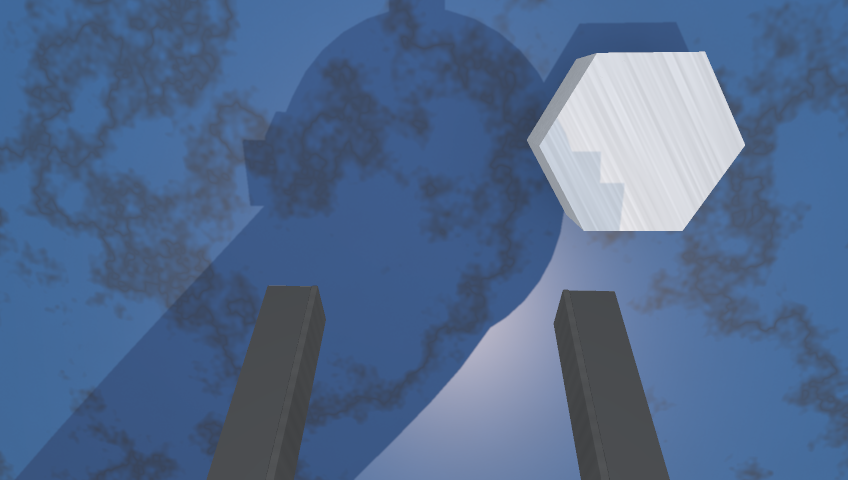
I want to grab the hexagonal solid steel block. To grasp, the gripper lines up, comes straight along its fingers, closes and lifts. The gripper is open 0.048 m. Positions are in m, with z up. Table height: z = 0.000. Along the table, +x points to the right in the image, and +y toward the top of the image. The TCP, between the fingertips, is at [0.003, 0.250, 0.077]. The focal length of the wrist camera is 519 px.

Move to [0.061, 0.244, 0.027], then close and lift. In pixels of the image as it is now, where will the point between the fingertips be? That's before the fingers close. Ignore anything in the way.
[635, 260]

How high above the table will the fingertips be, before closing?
0.027 m

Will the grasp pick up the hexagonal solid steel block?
No.

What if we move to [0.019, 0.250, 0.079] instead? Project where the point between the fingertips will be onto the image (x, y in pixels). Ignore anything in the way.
[517, 308]

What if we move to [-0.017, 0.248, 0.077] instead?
[341, 312]

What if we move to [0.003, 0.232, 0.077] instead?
[438, 382]

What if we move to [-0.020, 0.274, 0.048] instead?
[347, 165]

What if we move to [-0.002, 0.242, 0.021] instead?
[422, 260]

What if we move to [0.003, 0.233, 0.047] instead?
[439, 320]
